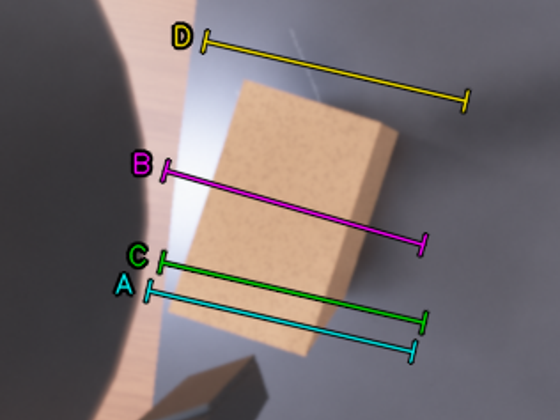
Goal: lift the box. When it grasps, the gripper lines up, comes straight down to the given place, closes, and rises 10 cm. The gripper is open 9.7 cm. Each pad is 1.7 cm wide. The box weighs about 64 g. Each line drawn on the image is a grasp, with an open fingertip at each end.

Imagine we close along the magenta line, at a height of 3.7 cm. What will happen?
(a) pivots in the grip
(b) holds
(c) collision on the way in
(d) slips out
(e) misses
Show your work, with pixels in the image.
Open fingertips: [165, 170] and [423, 244]
Way in: clear.
The fingers overlap it by 4.6 cm from their tips.
Width at the pads: 4.3 cm
Once gripped, the pads press on it head-on.
Weight: about 64 g
Center of mass: [302, 206], 0.2 cm horizontally from the middle of where it's gripped
The pads can hold that.
Answer: b
